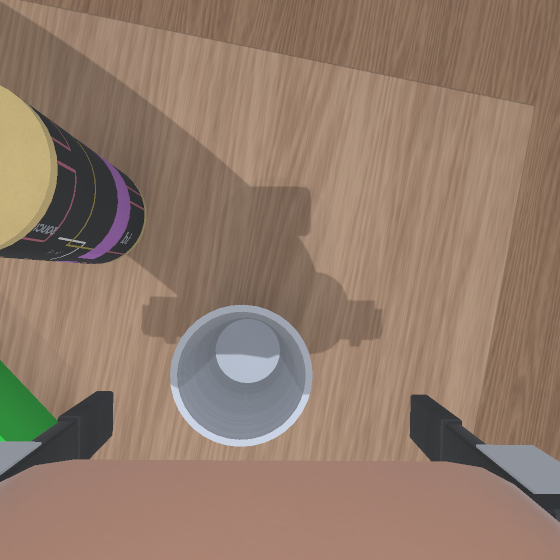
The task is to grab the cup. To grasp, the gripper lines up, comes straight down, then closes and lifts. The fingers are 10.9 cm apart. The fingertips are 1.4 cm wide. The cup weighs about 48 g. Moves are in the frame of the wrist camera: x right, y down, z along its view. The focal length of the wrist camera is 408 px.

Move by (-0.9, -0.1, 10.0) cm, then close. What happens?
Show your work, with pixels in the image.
Open fingertips: (165, 358) and (343, 361)
Their height above the table: 2.7 cm
Way in: clear.
The fingers overlap it by 4.6 cm from their tips.
Width at the pads: 6.9 cm
Once gripped, the pads press on it head-on.
Weight: about 48 g
Center of mass: (245, 360), 0.1 cm horizontally from the middle of where it's gripped
The pads can hold that.
Answer: It's held firmly, and lifts cleanly.

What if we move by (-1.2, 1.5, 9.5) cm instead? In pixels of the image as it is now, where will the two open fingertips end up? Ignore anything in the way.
(158, 387) and (339, 389)

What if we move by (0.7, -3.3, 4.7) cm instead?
(167, 312) and (393, 316)
